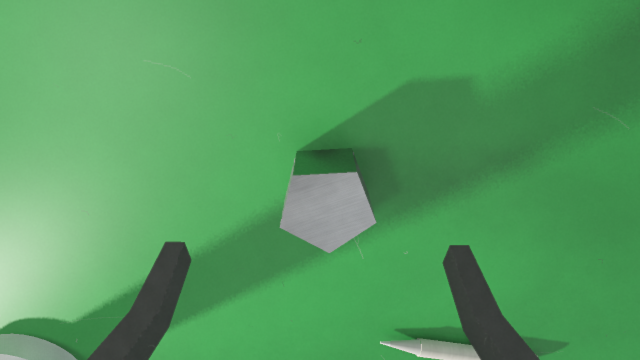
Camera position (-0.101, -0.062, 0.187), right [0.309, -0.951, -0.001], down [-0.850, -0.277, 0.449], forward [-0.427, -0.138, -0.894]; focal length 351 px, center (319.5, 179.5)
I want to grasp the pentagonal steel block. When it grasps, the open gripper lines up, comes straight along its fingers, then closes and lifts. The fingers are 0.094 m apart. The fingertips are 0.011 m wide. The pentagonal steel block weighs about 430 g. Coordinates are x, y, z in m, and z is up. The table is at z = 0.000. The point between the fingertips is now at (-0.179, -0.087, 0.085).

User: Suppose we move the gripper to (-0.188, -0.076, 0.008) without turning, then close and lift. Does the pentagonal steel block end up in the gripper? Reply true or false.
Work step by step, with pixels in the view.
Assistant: Open fingertips: (213, 173) and (378, 175)
Their height above the table: 0.008 m
Way in: clear.
The fingers overlap it by 0.027 m from their tips.
Width at the pads: 0.046 m
Once gripped, the pads press on it about 20° from head-on.
Weight: about 430 g
Center of mass: (326, 196)
The pads can hold that.
Answer: true

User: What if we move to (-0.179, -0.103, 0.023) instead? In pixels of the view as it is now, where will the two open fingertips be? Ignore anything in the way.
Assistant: (259, 185) and (437, 187)

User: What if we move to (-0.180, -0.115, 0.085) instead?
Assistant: (262, 271) and (511, 274)

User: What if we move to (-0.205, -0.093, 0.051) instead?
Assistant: (217, 251) and (411, 254)

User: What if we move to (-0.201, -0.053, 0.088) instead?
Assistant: (85, 280) and (339, 283)
